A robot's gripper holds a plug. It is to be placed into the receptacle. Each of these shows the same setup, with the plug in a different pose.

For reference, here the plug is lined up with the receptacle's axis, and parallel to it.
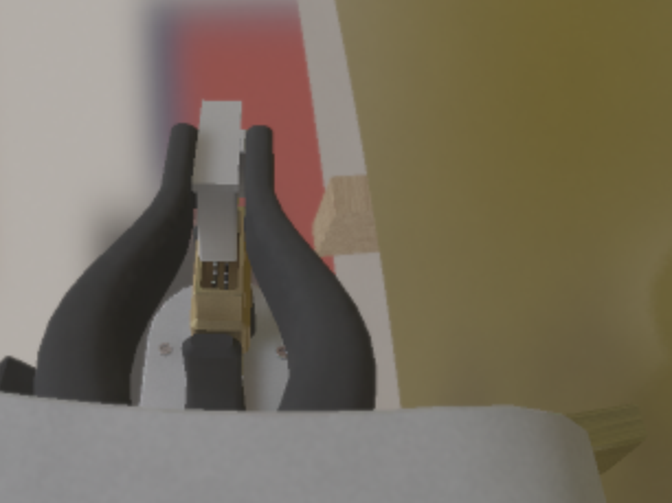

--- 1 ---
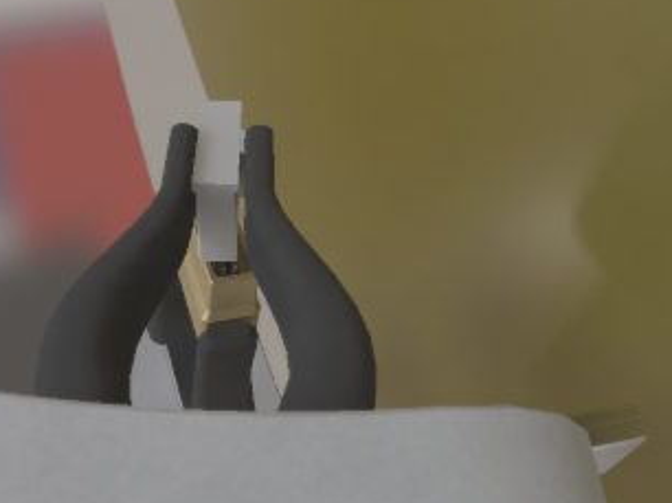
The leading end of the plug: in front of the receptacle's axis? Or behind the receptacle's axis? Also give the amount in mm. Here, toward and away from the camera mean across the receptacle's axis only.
0.1 mm in front

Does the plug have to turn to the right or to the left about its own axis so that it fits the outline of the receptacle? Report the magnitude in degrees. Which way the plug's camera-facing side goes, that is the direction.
18° right

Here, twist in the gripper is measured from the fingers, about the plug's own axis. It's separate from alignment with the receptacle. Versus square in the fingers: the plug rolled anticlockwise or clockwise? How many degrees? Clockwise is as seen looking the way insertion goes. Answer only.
0°

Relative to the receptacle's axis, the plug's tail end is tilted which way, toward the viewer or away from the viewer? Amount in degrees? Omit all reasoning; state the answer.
2° toward
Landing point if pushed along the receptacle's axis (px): x=219, y=234
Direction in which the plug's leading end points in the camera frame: [-0.02, 0.77, 0.64]

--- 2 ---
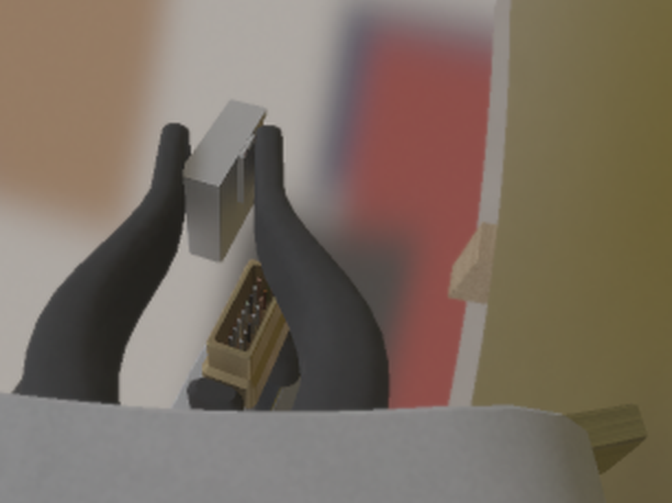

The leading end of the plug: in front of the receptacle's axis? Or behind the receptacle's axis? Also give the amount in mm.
8.9 mm behind

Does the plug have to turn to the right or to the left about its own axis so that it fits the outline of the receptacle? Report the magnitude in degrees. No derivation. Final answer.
1° left

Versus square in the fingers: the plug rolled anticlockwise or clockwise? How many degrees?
20° clockwise

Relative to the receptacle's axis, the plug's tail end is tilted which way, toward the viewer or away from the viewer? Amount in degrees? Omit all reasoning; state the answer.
0°
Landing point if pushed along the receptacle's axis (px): x=227, y=274
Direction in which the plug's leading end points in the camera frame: [-0.02, 0.77, 0.64]

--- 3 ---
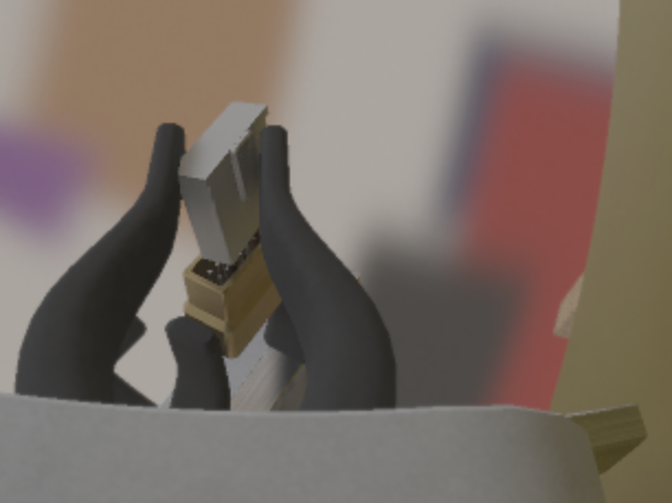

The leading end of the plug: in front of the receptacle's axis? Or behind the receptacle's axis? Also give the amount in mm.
1.5 mm behind

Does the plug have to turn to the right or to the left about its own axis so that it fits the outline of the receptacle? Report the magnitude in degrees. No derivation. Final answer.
6° left

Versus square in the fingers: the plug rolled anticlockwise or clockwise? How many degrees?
27° clockwise

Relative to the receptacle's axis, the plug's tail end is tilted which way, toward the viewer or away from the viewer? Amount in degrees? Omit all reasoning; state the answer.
4° away
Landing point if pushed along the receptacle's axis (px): x=244, y=236
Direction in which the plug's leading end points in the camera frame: [0.18, 0.82, 0.55]

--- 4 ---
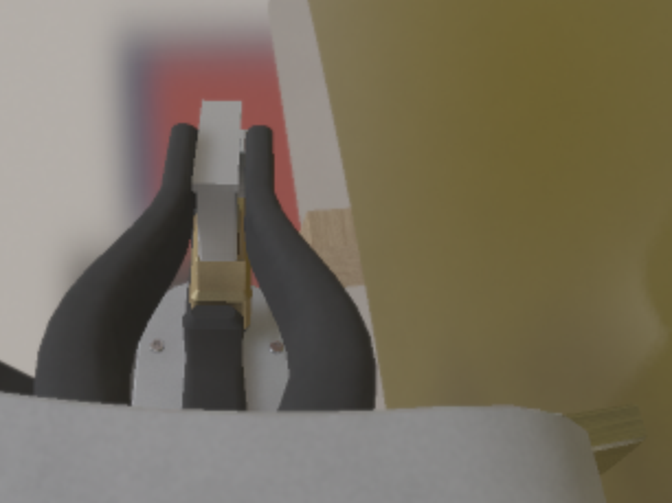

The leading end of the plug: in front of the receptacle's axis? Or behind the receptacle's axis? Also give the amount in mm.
4.8 mm in front

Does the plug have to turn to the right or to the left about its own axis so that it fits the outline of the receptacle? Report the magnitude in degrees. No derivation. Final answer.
2° right

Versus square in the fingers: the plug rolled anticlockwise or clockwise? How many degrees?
0°

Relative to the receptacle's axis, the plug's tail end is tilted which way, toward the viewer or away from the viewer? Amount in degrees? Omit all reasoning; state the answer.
4° toward
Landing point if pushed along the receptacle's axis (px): x=220, y=232
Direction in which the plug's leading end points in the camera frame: [-0.02, 0.77, 0.64]

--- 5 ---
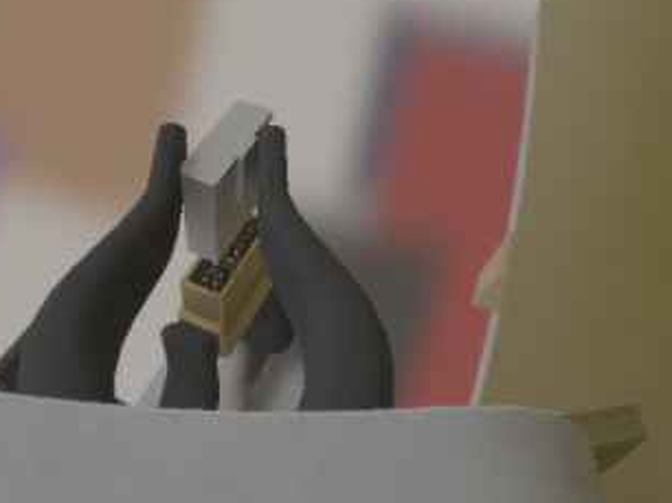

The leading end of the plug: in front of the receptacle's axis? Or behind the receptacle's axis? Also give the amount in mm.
0.0 mm

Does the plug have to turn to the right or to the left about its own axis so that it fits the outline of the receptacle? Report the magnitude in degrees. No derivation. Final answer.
0°

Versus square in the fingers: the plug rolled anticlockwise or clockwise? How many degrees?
25° clockwise

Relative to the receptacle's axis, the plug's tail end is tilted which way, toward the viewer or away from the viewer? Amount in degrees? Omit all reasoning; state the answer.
0°
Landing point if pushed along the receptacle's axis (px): x=228, y=249
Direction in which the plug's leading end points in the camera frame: [-0.02, 0.77, 0.64]

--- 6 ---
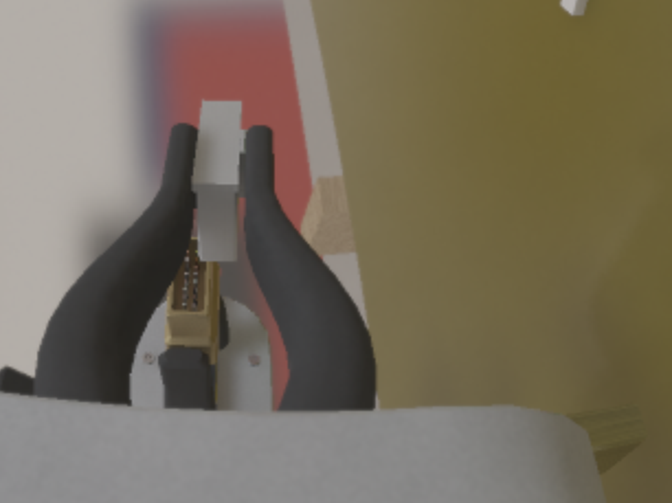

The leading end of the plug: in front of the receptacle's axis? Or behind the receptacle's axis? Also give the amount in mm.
9.2 mm in front

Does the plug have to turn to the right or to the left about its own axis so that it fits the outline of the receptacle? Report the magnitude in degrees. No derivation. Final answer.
1° right

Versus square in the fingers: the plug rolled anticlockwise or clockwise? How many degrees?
0°

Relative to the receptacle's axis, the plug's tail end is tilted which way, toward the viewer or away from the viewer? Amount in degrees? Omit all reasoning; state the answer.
0°
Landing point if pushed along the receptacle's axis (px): x=223, y=300
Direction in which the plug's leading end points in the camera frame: [-0.02, 0.77, 0.64]
